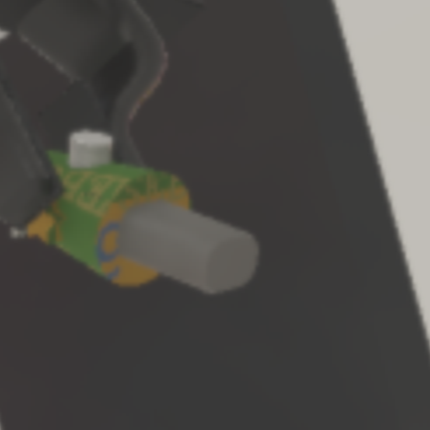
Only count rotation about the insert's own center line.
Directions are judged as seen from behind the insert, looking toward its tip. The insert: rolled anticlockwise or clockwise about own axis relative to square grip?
Clockwise

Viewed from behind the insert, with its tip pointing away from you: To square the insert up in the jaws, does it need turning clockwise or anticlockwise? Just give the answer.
Anticlockwise

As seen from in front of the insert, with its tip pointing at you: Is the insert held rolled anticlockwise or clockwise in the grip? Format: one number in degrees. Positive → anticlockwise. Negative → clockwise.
19

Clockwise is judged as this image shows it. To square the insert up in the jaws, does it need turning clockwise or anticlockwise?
Clockwise
